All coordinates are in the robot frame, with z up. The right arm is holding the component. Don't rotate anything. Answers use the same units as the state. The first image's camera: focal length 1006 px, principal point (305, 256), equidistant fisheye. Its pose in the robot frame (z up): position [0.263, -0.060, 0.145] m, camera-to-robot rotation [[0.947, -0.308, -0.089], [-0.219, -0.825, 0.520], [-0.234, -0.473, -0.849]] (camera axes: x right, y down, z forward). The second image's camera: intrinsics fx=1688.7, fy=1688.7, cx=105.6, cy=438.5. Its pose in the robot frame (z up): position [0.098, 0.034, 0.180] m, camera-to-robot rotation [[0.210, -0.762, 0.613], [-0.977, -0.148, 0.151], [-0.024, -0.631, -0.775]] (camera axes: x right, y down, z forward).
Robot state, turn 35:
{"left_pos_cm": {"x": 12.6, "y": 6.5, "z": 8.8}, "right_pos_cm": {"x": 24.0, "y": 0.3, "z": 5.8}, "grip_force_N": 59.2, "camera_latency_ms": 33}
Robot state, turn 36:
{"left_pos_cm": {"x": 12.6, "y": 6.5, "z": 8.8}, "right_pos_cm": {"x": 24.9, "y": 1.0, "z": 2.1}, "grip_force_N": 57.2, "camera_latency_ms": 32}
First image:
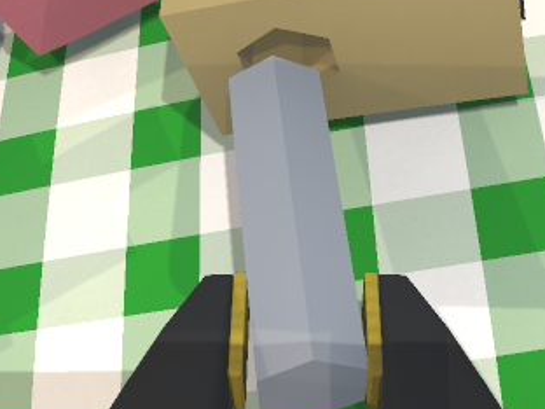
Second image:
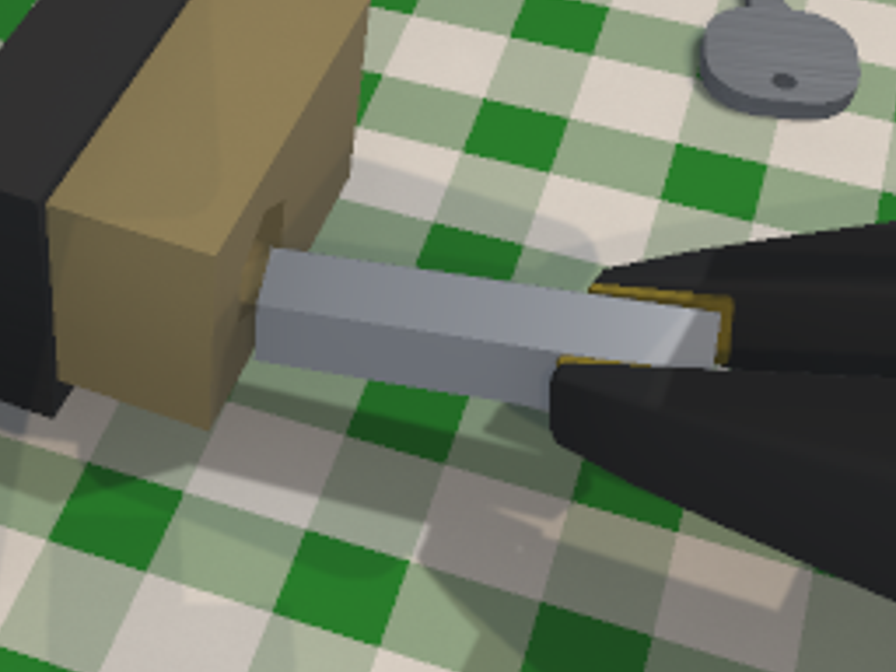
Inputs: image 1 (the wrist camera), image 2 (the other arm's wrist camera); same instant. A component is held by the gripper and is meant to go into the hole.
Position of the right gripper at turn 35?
{"x": 24.0, "y": 0.3, "z": 5.8}
